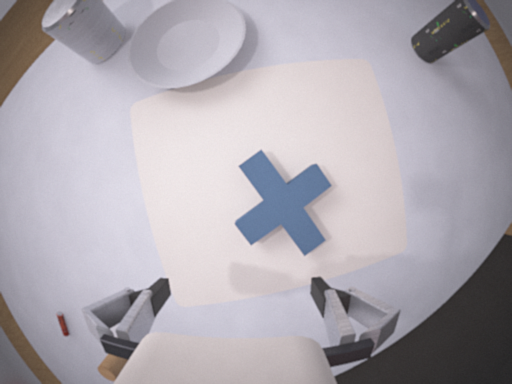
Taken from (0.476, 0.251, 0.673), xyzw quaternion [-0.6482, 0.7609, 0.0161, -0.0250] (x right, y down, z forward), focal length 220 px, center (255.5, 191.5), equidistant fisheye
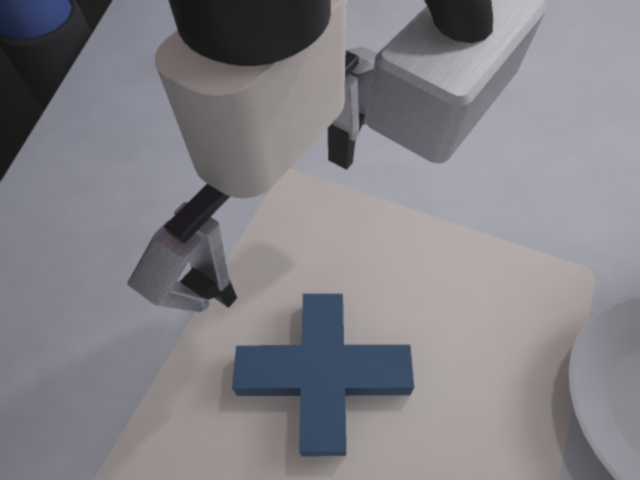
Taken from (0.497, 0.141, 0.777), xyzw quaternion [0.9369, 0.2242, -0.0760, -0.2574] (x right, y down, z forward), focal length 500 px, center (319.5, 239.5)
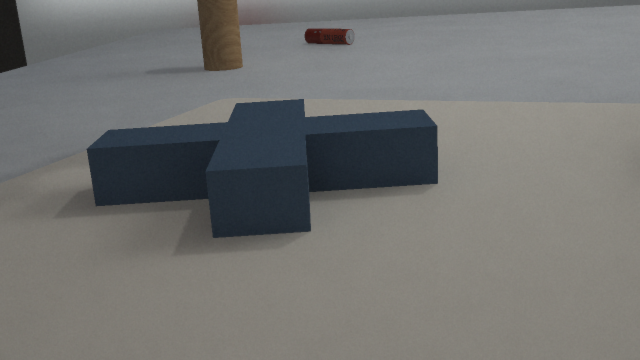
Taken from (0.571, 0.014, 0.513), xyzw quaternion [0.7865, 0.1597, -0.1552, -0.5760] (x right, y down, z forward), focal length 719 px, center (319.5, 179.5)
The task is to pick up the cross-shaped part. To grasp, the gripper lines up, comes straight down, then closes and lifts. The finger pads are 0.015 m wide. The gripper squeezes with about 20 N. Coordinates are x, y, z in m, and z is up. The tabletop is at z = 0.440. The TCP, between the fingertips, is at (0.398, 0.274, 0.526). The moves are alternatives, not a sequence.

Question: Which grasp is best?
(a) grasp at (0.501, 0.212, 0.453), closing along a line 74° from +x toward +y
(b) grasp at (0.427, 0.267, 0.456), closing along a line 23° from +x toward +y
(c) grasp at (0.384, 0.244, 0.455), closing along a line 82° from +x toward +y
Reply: (b)

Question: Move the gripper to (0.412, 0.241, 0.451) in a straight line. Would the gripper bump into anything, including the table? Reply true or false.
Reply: true

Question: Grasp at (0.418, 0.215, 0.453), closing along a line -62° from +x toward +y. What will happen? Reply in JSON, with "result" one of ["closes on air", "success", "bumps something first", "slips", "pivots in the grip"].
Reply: {"result": "success"}

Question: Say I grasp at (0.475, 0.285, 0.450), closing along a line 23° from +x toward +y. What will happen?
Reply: A finger hits the cross-shaped part on the way in.

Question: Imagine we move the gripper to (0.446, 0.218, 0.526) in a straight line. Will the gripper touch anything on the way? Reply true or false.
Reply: false

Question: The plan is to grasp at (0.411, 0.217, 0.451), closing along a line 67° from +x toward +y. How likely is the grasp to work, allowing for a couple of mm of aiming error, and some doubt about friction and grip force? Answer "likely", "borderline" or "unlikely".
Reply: unlikely

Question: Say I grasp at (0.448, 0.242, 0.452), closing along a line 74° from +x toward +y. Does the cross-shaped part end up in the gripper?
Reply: Yes.

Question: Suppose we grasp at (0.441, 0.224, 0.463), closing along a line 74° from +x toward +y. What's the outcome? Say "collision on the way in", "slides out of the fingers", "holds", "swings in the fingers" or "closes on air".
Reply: closes on air

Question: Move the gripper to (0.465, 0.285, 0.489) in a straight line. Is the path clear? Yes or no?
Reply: Yes
